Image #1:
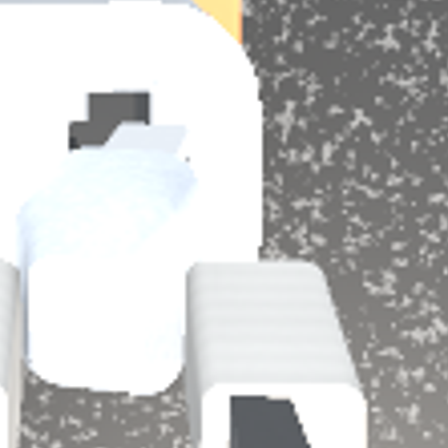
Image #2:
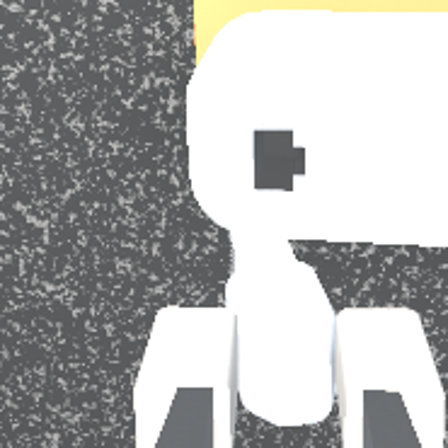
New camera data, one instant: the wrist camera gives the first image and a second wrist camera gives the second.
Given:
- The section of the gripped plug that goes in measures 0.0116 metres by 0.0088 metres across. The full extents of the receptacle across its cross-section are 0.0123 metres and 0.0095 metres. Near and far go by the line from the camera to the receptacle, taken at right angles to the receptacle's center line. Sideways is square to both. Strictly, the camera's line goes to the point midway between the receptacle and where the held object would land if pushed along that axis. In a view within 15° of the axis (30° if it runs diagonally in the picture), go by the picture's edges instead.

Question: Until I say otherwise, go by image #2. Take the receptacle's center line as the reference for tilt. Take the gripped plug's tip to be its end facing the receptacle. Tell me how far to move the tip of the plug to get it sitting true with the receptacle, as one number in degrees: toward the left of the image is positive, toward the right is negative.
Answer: -17°
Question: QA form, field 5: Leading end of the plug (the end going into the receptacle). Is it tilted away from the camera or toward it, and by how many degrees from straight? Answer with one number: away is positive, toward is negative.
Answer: 6°
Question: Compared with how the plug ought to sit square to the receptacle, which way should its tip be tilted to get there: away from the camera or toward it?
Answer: Toward it
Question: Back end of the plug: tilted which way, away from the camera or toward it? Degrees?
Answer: Toward the camera, 6°
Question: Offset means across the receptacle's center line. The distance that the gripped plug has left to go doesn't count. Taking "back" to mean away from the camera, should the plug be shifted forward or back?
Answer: forward
